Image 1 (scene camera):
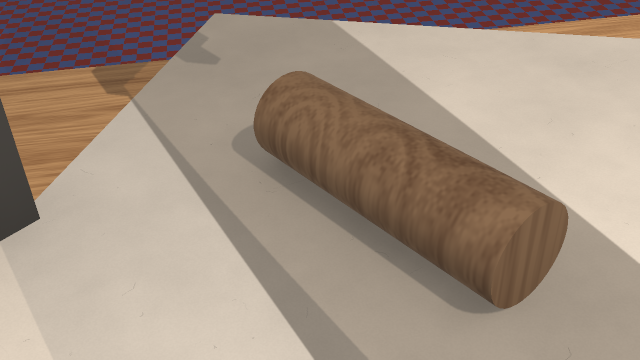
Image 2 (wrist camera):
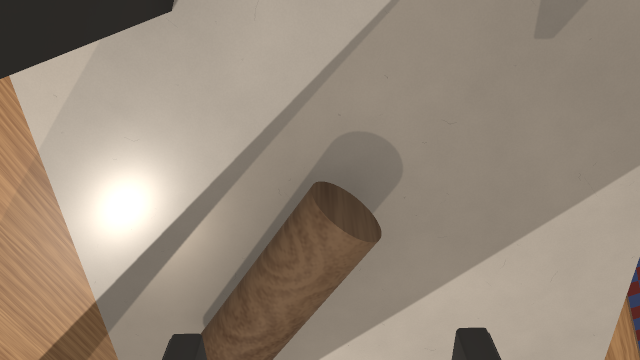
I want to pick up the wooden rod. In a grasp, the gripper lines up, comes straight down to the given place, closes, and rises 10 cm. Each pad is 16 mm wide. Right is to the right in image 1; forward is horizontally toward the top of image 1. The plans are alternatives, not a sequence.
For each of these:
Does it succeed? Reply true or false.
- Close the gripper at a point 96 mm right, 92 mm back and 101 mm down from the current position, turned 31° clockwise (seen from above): true
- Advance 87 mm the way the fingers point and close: false
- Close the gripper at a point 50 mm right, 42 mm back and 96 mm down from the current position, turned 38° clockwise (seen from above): true
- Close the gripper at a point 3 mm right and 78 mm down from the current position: false
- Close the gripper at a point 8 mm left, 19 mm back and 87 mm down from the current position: false
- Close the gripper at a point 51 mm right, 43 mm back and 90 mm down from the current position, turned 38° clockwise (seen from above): true
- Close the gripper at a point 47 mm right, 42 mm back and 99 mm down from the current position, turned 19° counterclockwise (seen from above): false
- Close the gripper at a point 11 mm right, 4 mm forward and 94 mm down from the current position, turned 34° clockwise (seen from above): true
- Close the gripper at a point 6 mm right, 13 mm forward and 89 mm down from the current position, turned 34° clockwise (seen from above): true
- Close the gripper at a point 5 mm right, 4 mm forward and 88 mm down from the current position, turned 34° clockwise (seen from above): true
